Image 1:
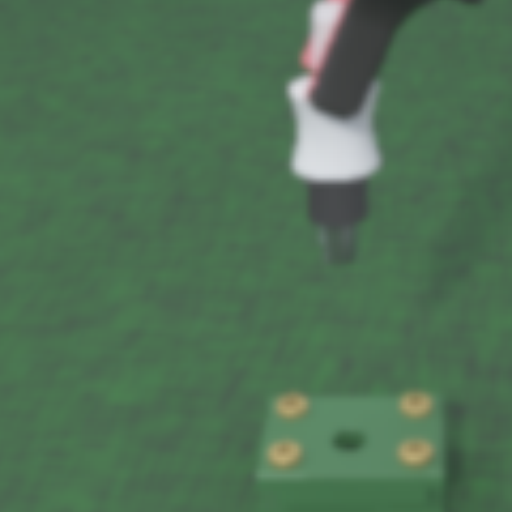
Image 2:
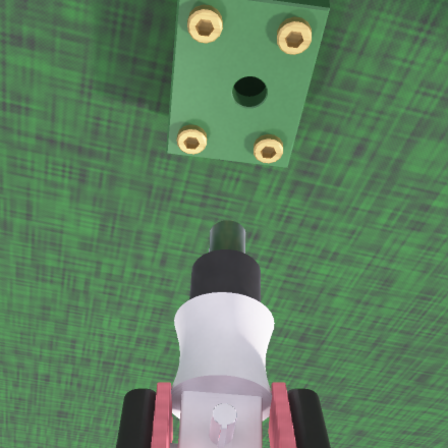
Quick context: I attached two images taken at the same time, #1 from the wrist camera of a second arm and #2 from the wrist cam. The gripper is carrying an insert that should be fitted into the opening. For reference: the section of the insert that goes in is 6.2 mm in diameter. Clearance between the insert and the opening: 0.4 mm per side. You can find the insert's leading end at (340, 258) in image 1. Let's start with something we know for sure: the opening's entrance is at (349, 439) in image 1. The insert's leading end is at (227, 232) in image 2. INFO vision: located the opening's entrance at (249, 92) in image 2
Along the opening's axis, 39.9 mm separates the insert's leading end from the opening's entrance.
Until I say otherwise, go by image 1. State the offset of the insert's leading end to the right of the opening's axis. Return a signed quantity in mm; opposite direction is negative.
0.0
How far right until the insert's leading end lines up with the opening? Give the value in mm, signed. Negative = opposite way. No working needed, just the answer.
0.0
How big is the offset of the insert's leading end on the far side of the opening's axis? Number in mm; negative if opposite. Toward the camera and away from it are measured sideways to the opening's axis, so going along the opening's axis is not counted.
3.2
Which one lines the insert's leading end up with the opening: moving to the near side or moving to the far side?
Near side
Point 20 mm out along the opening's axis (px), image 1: (345, 356)
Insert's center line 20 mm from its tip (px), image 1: (336, 161)
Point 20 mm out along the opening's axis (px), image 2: (248, 157)
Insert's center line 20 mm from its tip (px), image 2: (224, 324)
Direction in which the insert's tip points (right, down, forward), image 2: [0.05, -0.83, 0.55]
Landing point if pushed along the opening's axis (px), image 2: (233, 91)
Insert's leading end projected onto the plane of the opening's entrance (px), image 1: (349, 430)
